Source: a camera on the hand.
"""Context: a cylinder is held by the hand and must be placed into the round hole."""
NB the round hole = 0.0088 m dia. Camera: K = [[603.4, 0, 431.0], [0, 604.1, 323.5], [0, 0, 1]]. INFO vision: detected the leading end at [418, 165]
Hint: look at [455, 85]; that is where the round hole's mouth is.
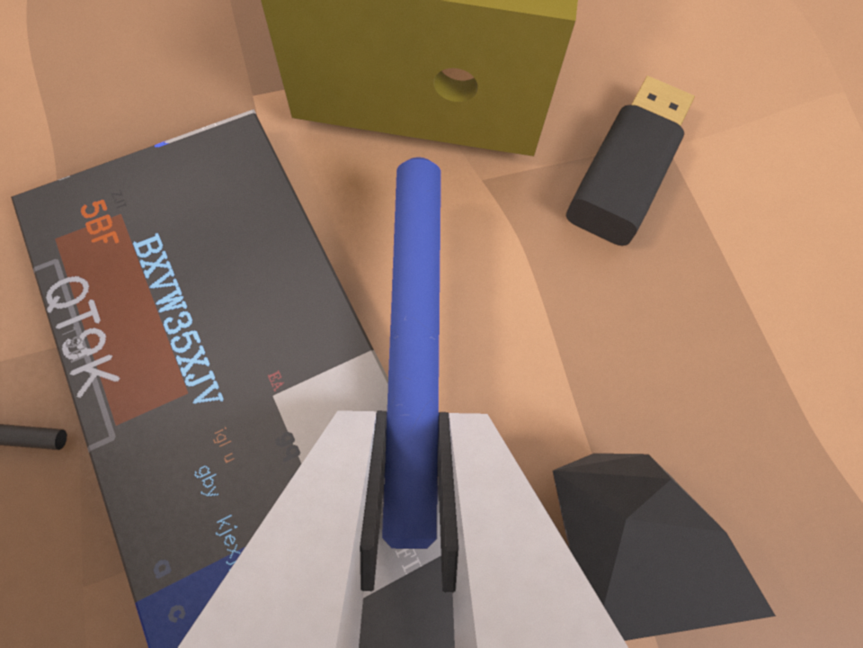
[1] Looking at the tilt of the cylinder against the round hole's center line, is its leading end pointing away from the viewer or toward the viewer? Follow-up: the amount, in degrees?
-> toward, 1°
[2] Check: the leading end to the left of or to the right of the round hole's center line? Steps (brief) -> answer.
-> Leading end at [418, 165], round hole at [455, 85]
Gap along the axis ≈ 16.8 mm
Pushed straight in, it lands at [433, 97]
Its miss has a component of 19.7 px to the left
Scale that way ≈ 5.02 px/mm
Offset = 19.7 / 5.02 = 3.9 mm
So: left
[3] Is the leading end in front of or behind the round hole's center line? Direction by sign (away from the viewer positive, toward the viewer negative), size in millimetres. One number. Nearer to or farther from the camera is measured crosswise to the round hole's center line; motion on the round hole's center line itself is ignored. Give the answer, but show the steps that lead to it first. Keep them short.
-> Leading end at [418, 165], round hole at [455, 85]
Gap along the axis ≈ 16.8 mm
Pushed straight in, it lands at [433, 97]
Its miss has a component of 17.0 px away from the viewer
Scale that way ≈ 3.62 px/mm
Offset = 17.0 / 3.62 = 4.7 mm
So: 4.7
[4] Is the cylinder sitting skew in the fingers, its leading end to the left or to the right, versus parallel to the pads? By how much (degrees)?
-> 0°
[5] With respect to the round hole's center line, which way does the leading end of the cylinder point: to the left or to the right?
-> left
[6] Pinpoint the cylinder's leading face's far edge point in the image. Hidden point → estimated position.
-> [417, 173]
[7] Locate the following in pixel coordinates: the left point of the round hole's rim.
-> [433, 80]
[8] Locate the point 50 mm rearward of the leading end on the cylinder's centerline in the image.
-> [412, 424]
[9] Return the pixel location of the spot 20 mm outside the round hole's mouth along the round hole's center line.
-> [439, 169]
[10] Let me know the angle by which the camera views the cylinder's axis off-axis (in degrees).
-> 56°
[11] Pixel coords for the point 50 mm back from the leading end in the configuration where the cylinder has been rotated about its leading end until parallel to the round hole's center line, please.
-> [366, 418]
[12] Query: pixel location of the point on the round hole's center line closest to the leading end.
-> [442, 155]
